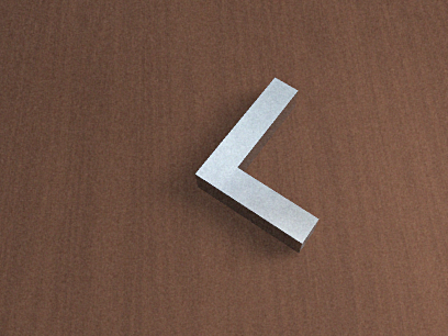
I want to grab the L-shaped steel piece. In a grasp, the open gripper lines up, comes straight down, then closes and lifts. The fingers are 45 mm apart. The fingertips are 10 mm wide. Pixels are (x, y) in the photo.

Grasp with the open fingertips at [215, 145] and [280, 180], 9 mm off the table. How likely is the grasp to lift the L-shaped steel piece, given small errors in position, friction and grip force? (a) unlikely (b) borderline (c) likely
c
